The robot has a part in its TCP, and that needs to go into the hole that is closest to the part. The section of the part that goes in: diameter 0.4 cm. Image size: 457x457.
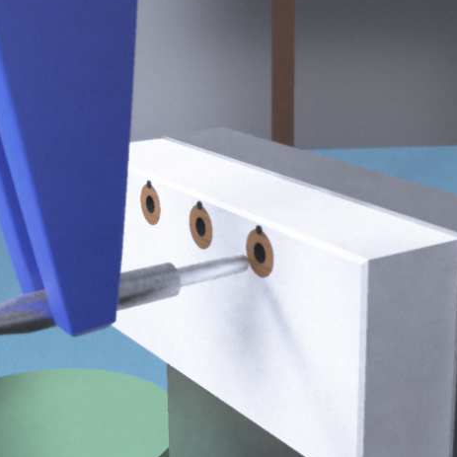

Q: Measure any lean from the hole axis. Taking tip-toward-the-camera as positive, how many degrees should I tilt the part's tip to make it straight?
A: 3 degrees
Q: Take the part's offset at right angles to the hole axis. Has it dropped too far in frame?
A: Yes
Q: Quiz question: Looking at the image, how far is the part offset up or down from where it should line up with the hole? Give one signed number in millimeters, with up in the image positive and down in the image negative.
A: -1 mm
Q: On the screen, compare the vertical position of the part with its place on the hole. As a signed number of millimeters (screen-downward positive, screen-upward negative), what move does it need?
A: -1 mm
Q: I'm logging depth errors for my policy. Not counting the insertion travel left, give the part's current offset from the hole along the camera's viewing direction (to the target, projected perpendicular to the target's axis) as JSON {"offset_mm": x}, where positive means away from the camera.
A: {"offset_mm": 3}
